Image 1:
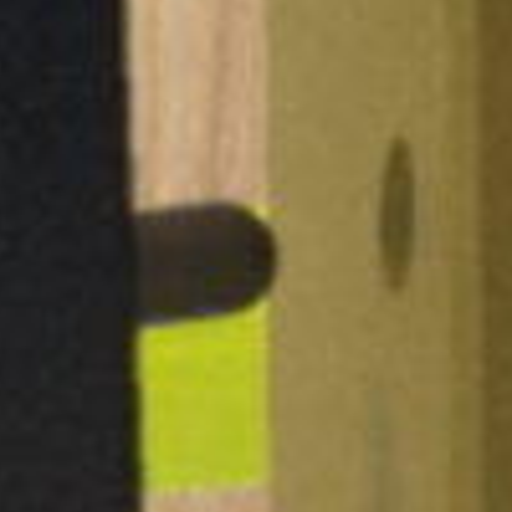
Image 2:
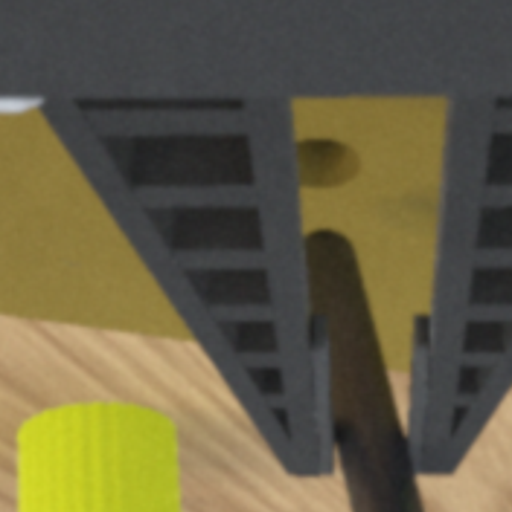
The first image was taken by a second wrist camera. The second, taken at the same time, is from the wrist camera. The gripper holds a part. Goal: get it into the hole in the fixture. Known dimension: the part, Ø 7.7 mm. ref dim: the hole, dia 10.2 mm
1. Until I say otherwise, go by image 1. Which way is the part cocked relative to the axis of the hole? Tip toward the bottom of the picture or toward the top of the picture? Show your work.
Tip at (274, 252)
10 mm back along its center line: (127, 271)
If it were straight, that would be at (120, 250)
The difference has a component of 20.2 px toward the bottom of the picture
At about 15.46 px/mm, that's 20.2 / 15.46 = 1.3 mm
Its tail end leans asin(1.3 / 10) = 7° that way, so its tip points toward the top of the picture
So: Up
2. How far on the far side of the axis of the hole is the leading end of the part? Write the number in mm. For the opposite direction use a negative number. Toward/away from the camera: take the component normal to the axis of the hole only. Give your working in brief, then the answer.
Image 1: tip at (274, 252), hole at (396, 217)
Image 2: tip at (319, 236), hole at (318, 164)
Let g be the gap along the axis, d the offset away from image 1's camera, and s the offset downward in image 1
s ≈ 2.4 mm
In image 1 it looks 7.6 mm out along the axis: 0.98 g + 0.21 d = 7.6
In image 2 it looks 0.2 mm across the axis (right is positive): -0.4 d + 0.91 s = 0.2
Solving: g = 6.7 mm, d = 5.0 mm
So: 5.0
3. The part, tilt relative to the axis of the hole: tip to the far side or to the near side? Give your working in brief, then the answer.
If it were straight, the part would be seen about 81° from end-on
It's seen about 69° from end-on
Its tail end leans 81 - 69 = 12° to the near side, so its tip points to the far side
So: Far side
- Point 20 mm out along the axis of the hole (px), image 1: (76, 213)
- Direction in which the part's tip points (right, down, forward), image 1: [0.98, -0.13, 0.16]
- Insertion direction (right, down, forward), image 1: [1.00, 0.01, -0.03]
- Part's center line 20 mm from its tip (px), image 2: (352, 369)
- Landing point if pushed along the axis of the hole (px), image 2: (319, 190)
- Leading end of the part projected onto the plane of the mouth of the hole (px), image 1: (379, 253)
